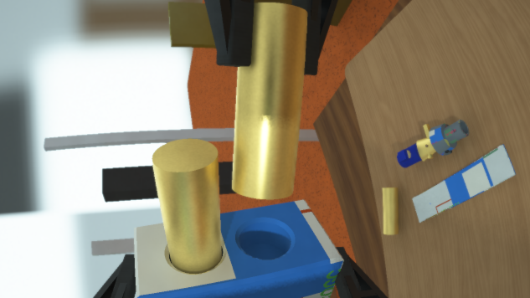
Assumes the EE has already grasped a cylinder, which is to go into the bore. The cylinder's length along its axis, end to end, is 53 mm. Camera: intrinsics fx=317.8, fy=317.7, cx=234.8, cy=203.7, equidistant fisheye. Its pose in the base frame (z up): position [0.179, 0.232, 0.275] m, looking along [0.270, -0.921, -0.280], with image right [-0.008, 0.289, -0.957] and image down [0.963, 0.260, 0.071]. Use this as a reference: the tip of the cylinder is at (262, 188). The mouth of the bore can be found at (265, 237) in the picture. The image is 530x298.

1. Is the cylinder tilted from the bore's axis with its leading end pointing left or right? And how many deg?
left, 1°

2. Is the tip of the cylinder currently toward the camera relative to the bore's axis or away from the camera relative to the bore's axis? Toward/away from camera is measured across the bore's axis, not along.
toward

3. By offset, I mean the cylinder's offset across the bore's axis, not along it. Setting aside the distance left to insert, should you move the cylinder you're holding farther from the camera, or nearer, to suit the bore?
Farther

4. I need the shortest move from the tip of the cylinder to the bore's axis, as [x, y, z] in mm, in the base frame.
[-2.3, -4.2, -4.4]

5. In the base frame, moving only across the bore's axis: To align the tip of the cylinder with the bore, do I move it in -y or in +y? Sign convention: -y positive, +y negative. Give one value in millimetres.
4.2

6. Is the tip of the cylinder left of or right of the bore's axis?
left

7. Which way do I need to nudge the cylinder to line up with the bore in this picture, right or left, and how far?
Right, 2.3 mm

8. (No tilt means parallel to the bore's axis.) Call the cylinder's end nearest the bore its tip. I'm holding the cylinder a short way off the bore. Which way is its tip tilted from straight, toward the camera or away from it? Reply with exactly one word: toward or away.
toward

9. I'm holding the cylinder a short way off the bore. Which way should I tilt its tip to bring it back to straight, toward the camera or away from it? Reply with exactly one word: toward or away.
away

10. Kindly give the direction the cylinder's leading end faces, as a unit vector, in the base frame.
[0.99, -0.11, 0.01]
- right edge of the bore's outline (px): (291, 239)
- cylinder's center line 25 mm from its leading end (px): (268, 106)
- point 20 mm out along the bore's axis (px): (269, 194)
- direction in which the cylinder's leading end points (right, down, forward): [-0.05, 0.93, 0.36]
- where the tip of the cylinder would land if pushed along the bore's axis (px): (258, 248)
